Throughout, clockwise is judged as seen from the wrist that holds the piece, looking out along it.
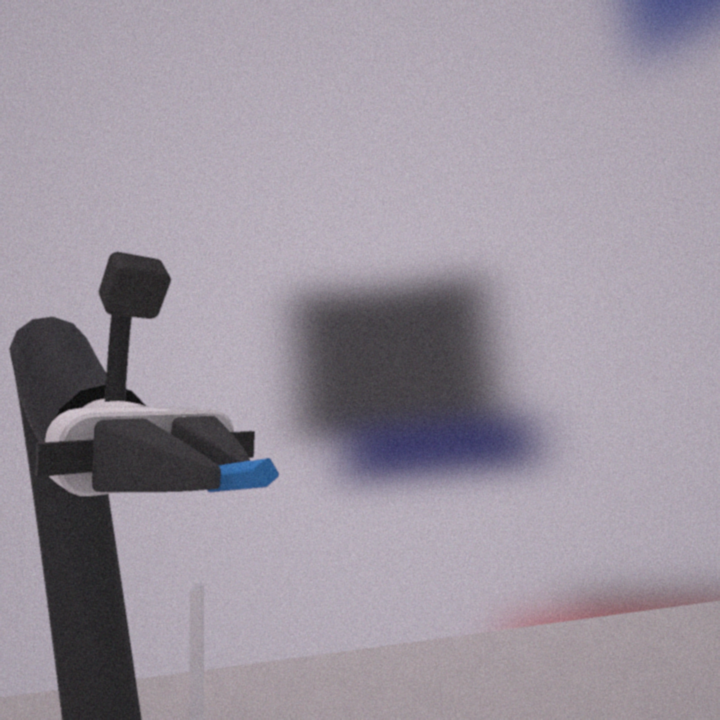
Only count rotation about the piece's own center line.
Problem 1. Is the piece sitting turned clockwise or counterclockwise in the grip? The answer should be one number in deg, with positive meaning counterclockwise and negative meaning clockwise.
-29.7
